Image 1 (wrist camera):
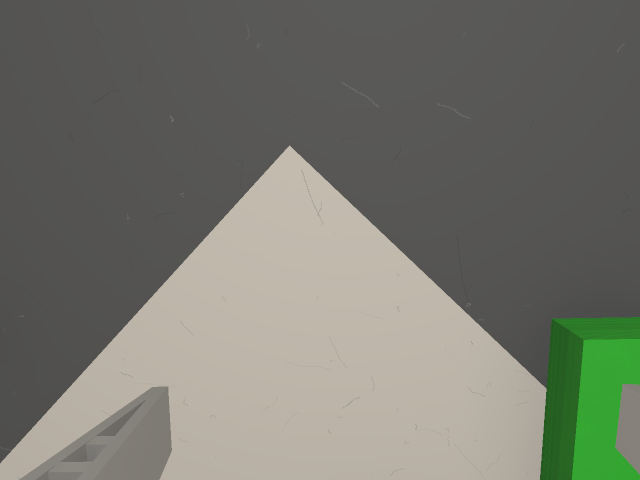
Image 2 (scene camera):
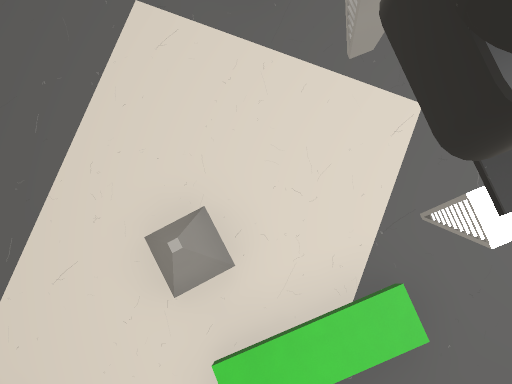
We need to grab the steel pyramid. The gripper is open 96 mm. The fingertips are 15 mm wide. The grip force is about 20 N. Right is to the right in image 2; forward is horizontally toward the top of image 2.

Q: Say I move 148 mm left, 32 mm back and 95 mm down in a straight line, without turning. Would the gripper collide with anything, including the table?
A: Yes
